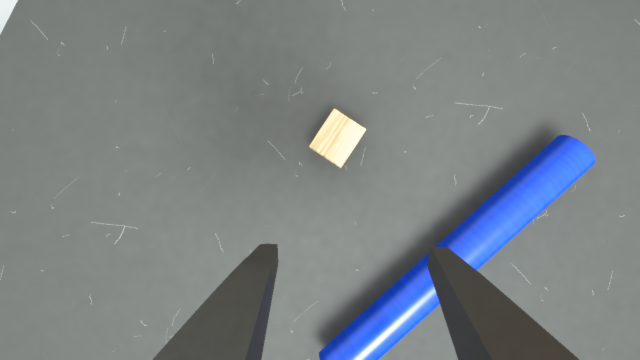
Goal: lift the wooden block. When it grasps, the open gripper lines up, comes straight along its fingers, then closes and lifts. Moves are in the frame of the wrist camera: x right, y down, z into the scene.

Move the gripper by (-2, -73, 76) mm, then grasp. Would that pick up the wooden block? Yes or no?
No

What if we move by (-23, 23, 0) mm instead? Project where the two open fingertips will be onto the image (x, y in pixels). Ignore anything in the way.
(214, 316) and (365, 320)

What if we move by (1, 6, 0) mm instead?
(281, 268) and (432, 271)

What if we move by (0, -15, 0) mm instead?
(277, 211) and (428, 214)

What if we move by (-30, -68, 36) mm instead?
(220, 89) and (338, 90)
